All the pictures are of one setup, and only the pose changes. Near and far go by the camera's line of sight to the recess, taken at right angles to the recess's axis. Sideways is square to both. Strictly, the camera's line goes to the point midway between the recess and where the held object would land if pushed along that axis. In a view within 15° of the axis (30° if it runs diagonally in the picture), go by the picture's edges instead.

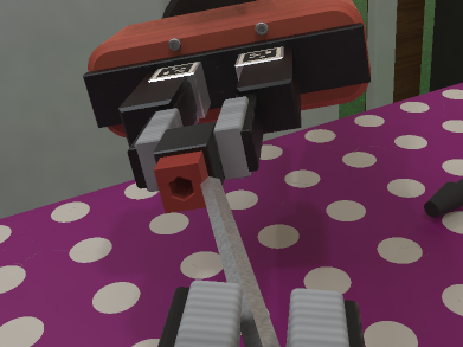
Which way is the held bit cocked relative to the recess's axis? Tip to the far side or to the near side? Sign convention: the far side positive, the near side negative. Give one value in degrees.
+7
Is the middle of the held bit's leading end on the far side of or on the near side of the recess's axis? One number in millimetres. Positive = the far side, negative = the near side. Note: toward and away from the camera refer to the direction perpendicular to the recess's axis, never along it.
-5.4
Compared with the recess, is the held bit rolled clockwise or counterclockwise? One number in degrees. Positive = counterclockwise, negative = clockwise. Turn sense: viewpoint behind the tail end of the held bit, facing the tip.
+2

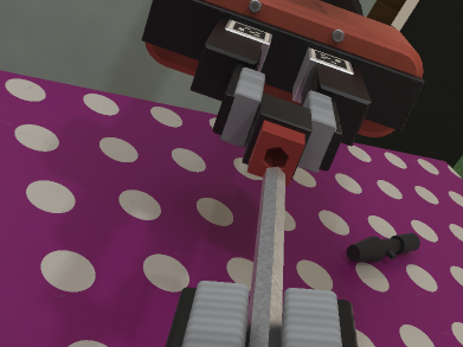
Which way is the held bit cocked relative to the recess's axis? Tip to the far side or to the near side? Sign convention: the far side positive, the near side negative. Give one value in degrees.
0
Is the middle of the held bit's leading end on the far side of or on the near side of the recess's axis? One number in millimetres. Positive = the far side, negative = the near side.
+0.3
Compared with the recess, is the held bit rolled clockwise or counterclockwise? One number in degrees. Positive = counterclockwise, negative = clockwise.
0

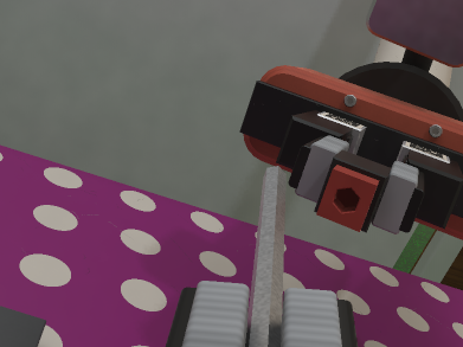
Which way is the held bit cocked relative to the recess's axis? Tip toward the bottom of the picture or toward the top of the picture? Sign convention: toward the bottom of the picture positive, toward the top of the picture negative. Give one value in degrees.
-16
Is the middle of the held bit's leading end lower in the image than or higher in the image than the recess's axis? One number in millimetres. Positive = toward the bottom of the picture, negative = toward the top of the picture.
-6.1
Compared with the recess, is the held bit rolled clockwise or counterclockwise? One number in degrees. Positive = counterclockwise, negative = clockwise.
-2

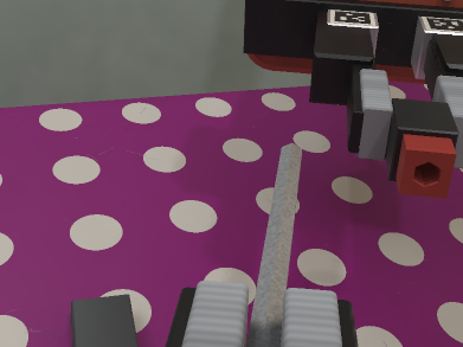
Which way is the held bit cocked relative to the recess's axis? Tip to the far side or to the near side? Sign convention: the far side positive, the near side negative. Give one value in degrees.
0
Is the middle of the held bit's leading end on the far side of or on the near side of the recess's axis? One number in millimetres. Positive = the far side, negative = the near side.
-7.9
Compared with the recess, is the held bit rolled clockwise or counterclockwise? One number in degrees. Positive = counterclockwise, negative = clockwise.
0

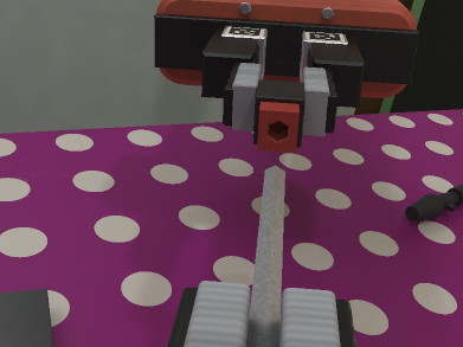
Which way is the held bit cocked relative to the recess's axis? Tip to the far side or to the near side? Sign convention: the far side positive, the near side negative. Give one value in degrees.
0
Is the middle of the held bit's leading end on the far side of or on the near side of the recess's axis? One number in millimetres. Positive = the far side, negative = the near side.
0.0
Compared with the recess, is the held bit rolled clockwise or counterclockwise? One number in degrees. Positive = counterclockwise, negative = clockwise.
0

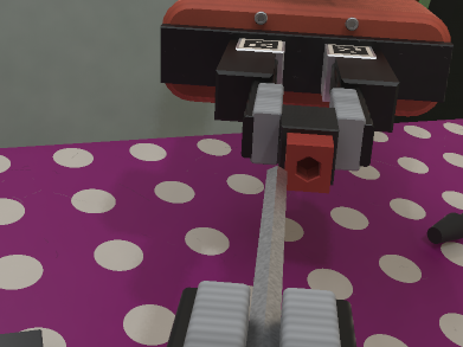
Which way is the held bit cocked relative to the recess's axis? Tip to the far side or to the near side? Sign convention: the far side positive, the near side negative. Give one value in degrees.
0
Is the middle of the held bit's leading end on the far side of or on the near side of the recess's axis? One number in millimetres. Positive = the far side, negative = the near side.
+0.5
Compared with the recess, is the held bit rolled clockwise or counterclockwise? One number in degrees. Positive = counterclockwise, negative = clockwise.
0

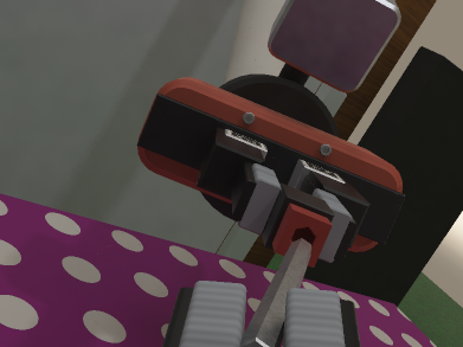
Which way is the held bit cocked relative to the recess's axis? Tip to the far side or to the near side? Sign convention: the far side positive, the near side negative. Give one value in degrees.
+9
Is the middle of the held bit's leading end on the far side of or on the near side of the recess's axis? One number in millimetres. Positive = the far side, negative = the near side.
-1.1
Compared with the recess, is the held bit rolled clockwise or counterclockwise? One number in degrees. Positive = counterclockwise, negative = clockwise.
+20

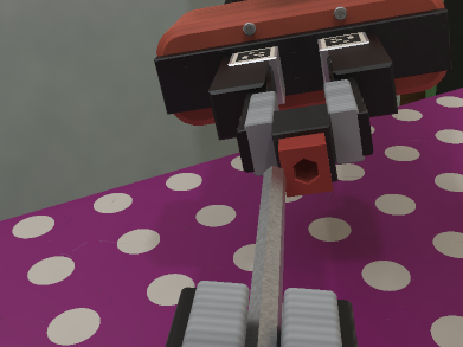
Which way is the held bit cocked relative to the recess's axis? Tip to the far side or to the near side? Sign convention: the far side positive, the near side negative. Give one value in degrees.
0
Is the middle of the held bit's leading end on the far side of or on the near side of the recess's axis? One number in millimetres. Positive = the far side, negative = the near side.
+1.0
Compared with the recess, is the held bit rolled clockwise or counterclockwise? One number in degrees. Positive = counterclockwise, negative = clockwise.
+2
